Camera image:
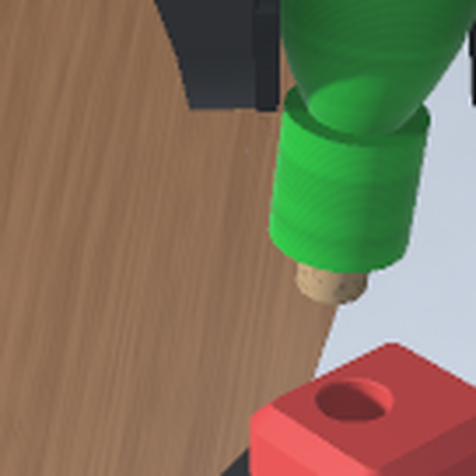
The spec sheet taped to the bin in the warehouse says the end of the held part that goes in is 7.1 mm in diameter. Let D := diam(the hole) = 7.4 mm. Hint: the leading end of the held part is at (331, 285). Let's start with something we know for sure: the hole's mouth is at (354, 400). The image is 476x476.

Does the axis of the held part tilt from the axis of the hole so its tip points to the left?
yes
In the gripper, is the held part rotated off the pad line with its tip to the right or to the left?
left
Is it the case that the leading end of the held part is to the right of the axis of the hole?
no
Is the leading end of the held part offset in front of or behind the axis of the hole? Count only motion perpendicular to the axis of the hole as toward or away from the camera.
behind
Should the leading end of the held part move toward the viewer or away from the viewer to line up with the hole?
toward
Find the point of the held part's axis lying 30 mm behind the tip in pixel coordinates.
(372, 10)
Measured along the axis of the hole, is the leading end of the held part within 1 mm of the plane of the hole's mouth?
no
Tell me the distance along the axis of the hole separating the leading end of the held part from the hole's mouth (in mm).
12 mm
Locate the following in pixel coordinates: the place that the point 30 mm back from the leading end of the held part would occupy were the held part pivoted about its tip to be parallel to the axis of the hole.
(330, 1)
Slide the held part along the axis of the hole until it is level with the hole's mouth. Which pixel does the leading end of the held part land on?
(331, 384)
